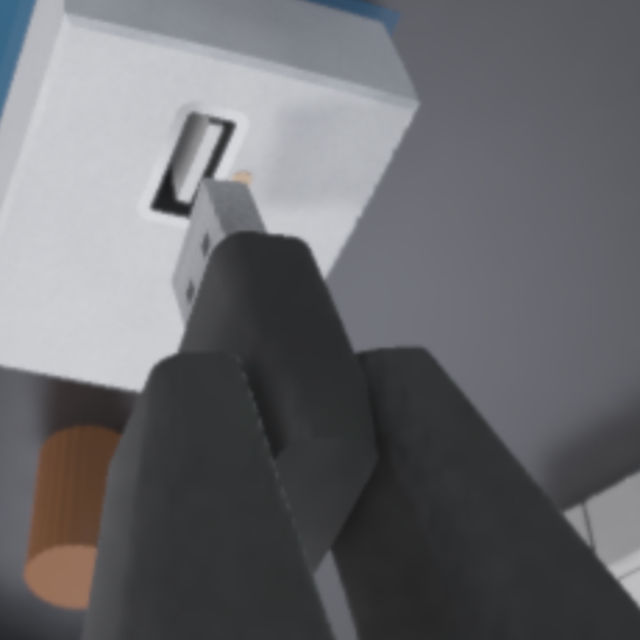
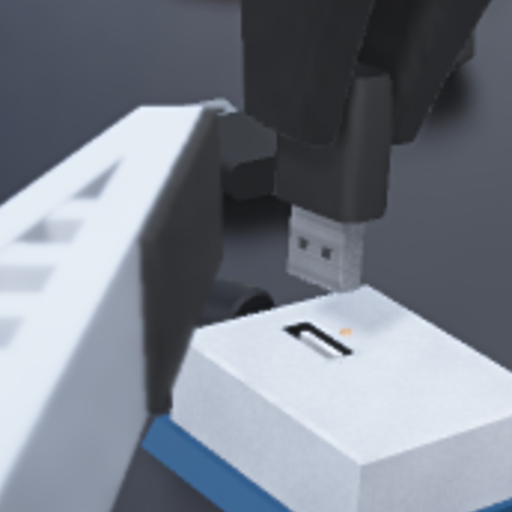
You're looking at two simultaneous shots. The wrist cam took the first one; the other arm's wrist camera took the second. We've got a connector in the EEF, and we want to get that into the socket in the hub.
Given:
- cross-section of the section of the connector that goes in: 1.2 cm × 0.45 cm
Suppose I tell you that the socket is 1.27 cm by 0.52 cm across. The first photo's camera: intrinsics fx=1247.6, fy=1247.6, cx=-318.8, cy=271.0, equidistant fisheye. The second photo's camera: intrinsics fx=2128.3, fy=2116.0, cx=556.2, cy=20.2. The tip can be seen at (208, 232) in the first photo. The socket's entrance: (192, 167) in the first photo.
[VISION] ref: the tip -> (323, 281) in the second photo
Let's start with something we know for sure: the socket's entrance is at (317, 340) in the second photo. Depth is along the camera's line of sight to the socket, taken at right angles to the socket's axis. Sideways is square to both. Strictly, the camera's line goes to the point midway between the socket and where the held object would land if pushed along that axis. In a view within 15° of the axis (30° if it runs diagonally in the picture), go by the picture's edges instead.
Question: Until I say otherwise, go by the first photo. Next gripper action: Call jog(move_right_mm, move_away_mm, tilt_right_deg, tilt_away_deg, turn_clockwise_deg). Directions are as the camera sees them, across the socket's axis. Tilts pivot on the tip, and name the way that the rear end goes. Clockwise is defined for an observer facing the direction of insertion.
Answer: jog(-0.2, 0.1, -5, 3, 5)
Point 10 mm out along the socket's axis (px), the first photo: (205, 234)
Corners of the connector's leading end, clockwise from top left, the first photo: (201, 175), (247, 180), (213, 285), (169, 281)
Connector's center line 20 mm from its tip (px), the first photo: (257, 382)
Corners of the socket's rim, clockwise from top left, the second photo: (279, 328), (306, 321), (356, 353), (329, 361)
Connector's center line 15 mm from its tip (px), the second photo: (330, 187)
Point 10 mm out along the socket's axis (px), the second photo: (323, 281)
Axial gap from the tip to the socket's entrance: 9.9 mm
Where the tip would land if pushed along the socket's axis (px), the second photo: (317, 339)
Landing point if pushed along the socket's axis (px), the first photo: (194, 165)
